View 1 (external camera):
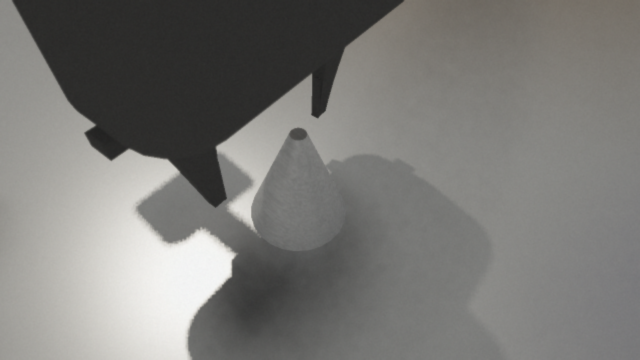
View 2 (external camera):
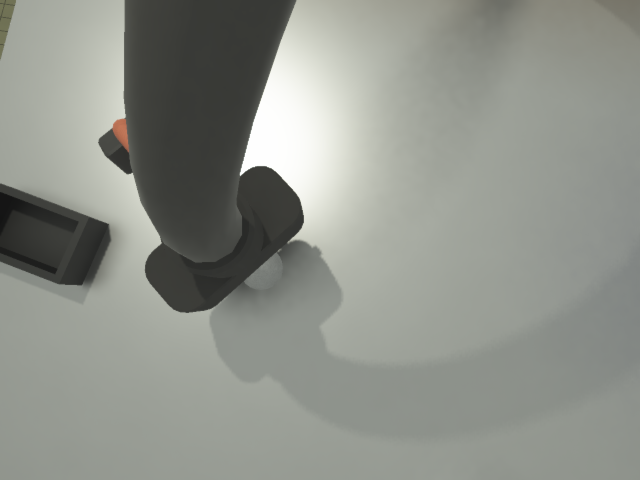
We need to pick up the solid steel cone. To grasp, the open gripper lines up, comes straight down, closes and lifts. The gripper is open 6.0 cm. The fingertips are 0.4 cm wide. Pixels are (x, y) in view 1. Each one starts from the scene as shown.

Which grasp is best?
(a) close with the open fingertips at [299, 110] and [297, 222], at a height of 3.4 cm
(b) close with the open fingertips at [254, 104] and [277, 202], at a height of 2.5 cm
(a)

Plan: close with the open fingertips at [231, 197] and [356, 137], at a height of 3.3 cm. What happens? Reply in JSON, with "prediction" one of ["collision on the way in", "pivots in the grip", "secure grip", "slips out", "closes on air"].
{"prediction": "secure grip"}

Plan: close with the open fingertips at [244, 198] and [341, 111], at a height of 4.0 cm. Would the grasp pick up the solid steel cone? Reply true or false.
true
